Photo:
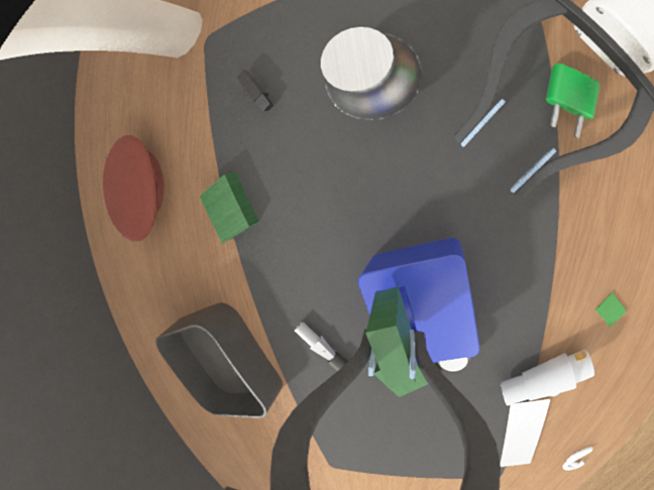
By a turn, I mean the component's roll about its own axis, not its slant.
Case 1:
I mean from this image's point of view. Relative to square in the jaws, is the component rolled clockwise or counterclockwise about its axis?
counterclockwise

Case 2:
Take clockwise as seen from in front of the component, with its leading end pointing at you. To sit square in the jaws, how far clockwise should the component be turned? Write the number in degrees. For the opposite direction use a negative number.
-19

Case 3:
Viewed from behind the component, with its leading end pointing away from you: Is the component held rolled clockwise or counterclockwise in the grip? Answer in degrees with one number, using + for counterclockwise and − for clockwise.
19

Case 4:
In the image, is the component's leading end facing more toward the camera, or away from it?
away
